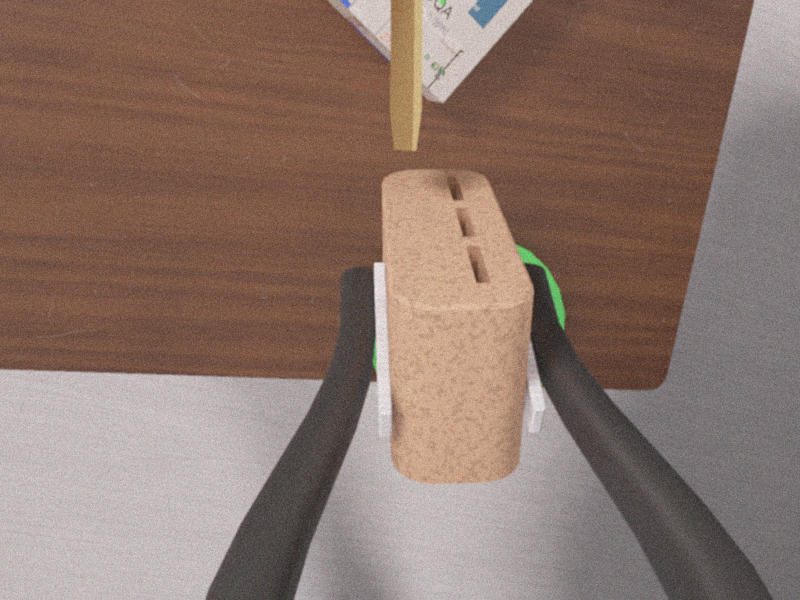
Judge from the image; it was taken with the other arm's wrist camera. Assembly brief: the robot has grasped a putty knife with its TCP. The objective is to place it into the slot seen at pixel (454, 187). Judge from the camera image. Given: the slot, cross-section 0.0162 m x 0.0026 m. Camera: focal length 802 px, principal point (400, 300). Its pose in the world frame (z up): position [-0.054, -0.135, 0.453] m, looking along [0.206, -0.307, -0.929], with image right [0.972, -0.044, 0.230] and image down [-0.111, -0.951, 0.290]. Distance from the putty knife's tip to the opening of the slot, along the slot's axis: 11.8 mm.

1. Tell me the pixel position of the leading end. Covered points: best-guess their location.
(404, 150)
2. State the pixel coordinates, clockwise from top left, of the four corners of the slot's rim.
(445, 176), (456, 176), (464, 200), (452, 200)
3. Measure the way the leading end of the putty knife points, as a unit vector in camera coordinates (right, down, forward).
[-0.01, 0.98, 0.20]
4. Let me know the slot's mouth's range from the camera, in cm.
18.7 cm
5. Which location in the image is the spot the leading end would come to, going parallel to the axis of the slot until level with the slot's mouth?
(404, 202)
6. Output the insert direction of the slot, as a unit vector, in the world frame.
[0.00, -0.98, -0.17]
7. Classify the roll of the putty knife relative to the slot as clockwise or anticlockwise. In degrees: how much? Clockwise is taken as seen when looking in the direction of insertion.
Anticlockwise, 16.2°
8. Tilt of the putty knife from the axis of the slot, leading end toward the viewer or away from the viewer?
Toward
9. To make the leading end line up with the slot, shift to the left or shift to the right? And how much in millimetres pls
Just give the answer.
Right, 11.1 mm
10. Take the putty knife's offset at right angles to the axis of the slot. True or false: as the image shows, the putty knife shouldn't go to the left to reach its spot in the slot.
True
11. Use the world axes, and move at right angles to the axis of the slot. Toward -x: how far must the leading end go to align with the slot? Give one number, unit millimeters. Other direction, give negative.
-13.4
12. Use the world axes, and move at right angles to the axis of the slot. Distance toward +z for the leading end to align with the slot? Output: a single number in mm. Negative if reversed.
-6.2
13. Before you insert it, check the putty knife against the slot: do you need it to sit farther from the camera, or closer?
Farther
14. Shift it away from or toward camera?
Away
